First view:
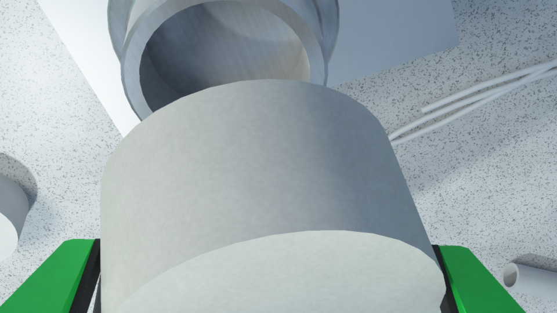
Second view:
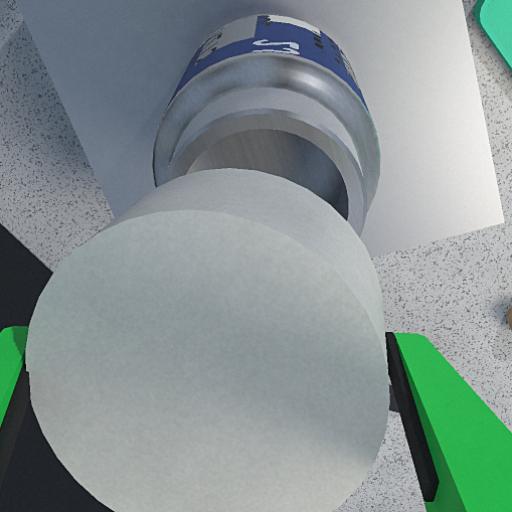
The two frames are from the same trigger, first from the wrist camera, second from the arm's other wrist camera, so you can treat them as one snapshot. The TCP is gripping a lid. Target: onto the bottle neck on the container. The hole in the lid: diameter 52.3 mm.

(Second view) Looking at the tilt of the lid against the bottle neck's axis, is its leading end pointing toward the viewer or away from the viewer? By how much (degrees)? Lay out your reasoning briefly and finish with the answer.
Leading end at [234, 311]
30 mm back along its center line: [201, 386]
If it were straight, that would be at [223, 416]
The difference has a component of 25.2 px toward the viewer
At about 5.06 px/mm, that's 25.2 / 5.06 = 5.0 mm
Its tail end leans asin(5.0 / 30) = 10° that way, so its leading end points away from the viewer
So: 10° away

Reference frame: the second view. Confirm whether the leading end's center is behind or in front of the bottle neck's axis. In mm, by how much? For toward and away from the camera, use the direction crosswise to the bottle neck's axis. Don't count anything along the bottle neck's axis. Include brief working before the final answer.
The second view: leading end at [234, 311], bottle neck at [263, 210]
The first view: leading end at [250, 188], bottle neck at [225, 79]
Let g be the gap along the axis, d the offset away from the second view's camera, and s the offset to the right in the second view
s ≈ -4.5 mm
In the second view it looks 19.9 mm out along the axis: 0.42 g + 0.91 d + 0.03 s = 19.9
In the first view it looks 21.0 mm out along the axis: 0.53 g - 0.85 d - 0.01 s = 21.0
Solving: g = 43.0 mm, d = 2.2 mm
So: 2.2 mm behind

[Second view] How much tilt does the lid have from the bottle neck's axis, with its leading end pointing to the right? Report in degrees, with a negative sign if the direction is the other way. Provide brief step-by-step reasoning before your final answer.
Leading end at [234, 311]
30 mm back along its center line: [201, 386]
If it were straight, that would be at [223, 416]
The difference has a component of 24.2 px to the left
At about 6.46 px/mm, that's 24.2 / 6.46 = 3.7 mm
Its tail end leans asin(3.7 / 30) = 7° that way, so its leading end points to the right
So: 7
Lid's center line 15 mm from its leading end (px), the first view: [262, 251]
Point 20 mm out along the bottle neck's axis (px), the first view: [226, 126]
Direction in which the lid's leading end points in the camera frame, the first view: [-0.18, -0.74, 0.65]
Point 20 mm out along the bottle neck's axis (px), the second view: [261, 247]
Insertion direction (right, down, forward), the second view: [0.07, -0.45, 0.89]
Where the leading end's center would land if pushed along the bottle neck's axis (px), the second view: [244, 216]
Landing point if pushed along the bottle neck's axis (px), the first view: [244, 72]

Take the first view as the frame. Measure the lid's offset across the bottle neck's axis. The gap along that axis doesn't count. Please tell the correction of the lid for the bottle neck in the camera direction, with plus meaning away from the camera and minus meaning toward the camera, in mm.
+2.0 mm

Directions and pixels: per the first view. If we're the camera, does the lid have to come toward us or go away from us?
away from us
